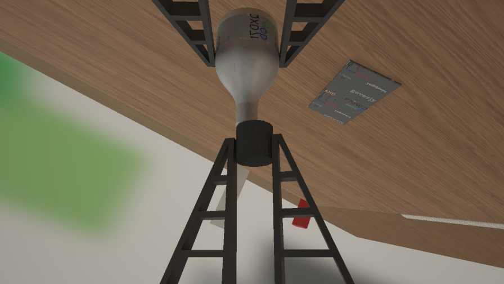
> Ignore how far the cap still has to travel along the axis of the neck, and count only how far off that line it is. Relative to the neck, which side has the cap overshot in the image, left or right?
Right
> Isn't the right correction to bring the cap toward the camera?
No
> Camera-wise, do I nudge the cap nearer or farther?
farther
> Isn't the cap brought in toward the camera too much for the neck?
Yes
